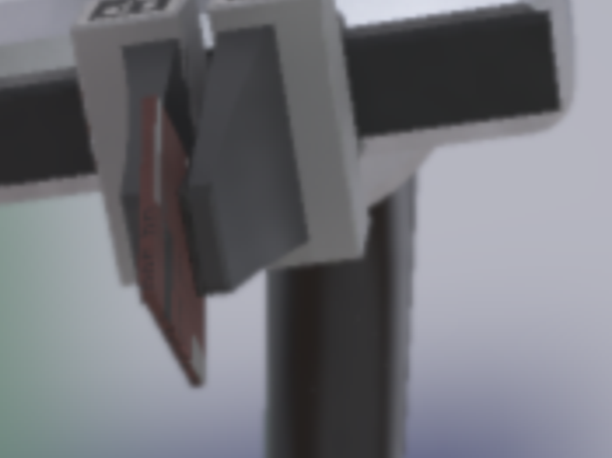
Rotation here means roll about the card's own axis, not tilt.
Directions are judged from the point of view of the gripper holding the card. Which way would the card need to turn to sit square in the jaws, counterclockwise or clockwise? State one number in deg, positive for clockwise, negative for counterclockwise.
-4
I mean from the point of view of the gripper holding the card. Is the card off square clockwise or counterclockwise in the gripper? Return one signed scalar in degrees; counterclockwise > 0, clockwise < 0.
-4
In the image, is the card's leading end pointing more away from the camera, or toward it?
toward
